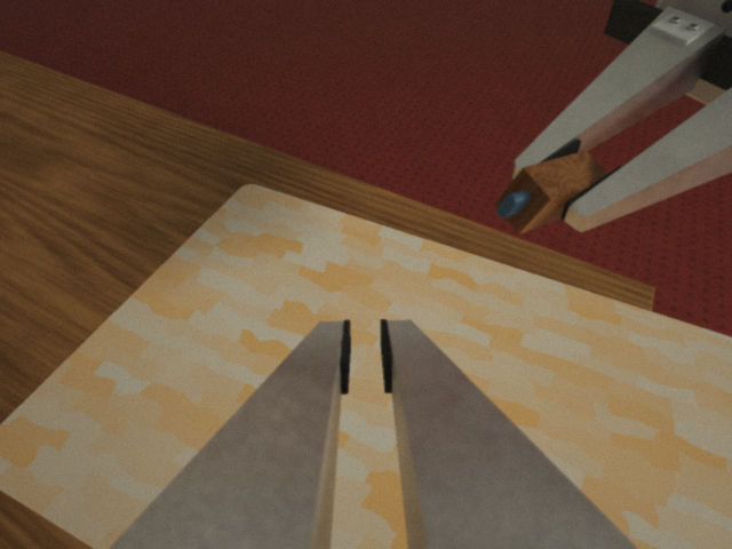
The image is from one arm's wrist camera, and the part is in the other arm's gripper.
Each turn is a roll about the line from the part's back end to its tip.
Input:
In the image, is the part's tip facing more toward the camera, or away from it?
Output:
toward
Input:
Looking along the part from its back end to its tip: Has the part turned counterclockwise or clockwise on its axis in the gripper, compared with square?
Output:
counterclockwise
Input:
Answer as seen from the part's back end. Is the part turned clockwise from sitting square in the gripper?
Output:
no
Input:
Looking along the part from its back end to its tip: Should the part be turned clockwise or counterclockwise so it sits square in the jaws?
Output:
clockwise
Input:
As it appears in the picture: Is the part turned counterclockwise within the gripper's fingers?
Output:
no
